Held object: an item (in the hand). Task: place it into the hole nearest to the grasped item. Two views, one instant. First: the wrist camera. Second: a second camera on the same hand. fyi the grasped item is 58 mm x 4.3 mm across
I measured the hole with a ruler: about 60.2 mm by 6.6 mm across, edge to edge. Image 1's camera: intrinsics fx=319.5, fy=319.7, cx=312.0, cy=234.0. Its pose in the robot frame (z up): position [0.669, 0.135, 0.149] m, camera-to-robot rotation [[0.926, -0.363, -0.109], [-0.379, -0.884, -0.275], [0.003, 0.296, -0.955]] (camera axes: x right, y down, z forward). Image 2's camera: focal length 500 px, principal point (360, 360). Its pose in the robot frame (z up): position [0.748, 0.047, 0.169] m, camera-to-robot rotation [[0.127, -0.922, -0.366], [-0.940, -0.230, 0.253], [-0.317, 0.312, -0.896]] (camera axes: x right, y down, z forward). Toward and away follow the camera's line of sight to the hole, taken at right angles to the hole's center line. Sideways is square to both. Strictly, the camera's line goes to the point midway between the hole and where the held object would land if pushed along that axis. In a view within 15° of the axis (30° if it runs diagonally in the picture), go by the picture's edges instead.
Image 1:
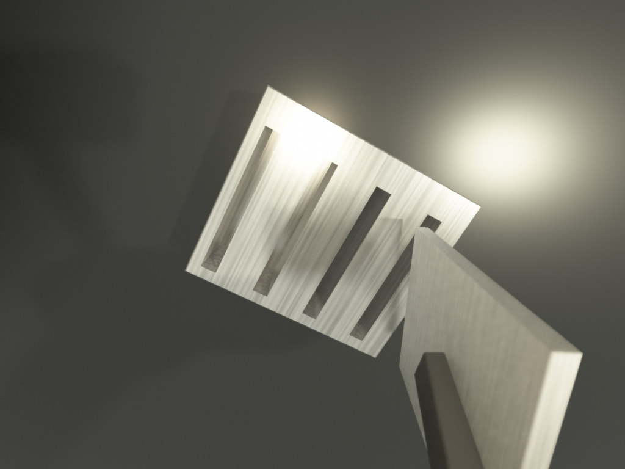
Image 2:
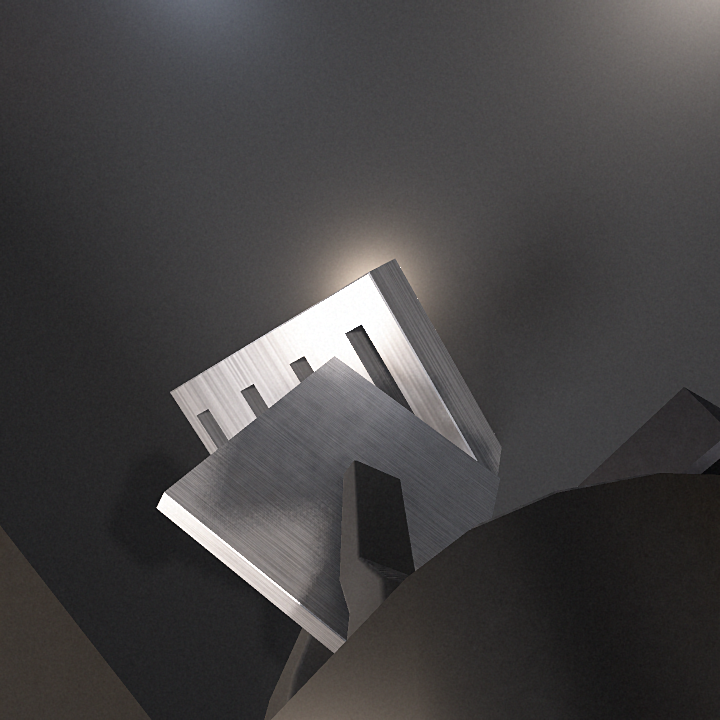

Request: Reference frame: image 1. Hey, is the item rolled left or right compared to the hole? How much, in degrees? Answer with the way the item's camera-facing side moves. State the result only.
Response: Left, 26°

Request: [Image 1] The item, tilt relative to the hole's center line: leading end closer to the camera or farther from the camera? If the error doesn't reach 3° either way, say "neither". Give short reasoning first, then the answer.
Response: If it were straight, the item would be seen about 33° from end-on
It's seen about 31° from end-on
Its tail end leans 33 - 31 = 2° closer to the camera, so its leading end points farther from the camera
Answer: neither

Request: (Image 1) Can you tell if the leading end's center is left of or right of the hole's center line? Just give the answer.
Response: Right

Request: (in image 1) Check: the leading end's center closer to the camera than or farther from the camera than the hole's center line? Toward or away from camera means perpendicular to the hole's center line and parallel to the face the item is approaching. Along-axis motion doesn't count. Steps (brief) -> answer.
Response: Image 1: leading end at (412, 301), hole at (392, 281)
Image 2: leading end at (411, 420), hole at (402, 412)
Let g be the gap along the axis, d the offset away from image 1's camera, and s the offset to the right in image 1
s ≈ 2.7 mm
In image 1 it looks 9.6 mm out along the axis: 0.49 g + 0.87 d - 0.02 s = 9.6
In image 2 it looks 0.5 mm out along the axis: 0.47 g - 0.41 d - 0.78 s = 0.5
Solving: g = 10.2 mm, d = 5.3 mm
Answer: Farther

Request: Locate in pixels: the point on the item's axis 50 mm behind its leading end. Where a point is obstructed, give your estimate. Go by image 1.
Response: (469, 404)

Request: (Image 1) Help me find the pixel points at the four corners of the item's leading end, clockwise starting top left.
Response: (415, 226), (427, 227), (409, 366), (399, 365)

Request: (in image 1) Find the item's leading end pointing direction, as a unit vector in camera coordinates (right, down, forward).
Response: [0.04, -0.27, 0.96]

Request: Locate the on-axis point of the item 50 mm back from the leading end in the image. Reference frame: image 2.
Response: (344, 529)

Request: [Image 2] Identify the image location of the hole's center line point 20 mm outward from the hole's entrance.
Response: (384, 442)

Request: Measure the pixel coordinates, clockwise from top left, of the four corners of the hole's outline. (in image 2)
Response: (344, 333), (361, 323), (458, 489), (440, 495)

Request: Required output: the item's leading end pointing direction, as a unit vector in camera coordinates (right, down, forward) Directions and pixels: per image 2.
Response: [0.36, -0.33, 0.87]

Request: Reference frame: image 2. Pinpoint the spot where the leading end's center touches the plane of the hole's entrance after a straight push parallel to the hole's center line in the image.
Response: (419, 406)

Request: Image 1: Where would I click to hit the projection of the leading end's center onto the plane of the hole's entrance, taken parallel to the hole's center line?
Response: (404, 288)

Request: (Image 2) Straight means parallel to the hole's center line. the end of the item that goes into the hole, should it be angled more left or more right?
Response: left

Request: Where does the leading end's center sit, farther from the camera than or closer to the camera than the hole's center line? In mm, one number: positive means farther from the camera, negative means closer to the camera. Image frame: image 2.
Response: -4.8

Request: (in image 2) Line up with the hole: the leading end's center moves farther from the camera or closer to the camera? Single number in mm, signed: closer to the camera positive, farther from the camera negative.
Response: -4.8
